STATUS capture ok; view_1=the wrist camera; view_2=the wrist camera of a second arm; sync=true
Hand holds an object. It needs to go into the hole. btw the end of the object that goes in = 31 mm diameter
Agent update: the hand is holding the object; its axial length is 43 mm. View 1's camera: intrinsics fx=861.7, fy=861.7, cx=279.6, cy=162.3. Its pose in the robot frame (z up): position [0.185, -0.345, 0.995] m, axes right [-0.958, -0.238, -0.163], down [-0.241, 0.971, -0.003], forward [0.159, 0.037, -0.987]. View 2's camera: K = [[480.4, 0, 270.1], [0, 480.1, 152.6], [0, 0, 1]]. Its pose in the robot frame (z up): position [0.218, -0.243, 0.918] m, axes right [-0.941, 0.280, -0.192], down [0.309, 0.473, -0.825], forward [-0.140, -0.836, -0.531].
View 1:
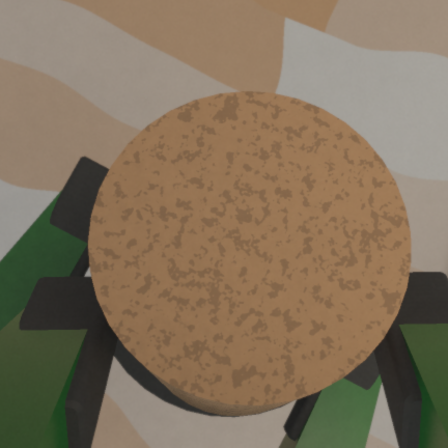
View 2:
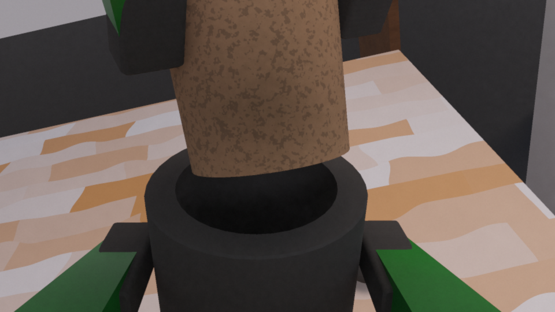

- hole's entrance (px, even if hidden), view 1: [230, 281]
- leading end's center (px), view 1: [236, 314]
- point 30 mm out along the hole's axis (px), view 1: [226, 327]
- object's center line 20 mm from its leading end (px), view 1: [242, 285]
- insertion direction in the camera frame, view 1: [-0.04, -0.05, 1.00]
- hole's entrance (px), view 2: [256, 183]
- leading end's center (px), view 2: [270, 158]
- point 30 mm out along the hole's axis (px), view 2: [256, 32]
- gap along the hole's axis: 7.1 mm
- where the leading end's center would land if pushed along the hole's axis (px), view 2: [270, 190]
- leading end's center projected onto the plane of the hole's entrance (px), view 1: [237, 303]
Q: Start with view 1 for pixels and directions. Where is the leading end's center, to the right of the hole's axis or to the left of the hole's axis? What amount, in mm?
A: 1.0 mm right
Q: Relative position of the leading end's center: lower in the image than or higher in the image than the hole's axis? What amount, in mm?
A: 3.6 mm lower
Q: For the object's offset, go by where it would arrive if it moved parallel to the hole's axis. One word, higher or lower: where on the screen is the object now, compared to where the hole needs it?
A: lower
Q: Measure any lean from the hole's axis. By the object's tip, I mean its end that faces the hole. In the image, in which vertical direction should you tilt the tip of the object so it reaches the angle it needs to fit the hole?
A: Up
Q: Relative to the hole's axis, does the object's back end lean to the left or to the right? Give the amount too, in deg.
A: 2 degrees right
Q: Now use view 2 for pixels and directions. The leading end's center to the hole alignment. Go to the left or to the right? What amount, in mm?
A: 2.7 mm left
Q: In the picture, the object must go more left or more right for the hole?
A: More left
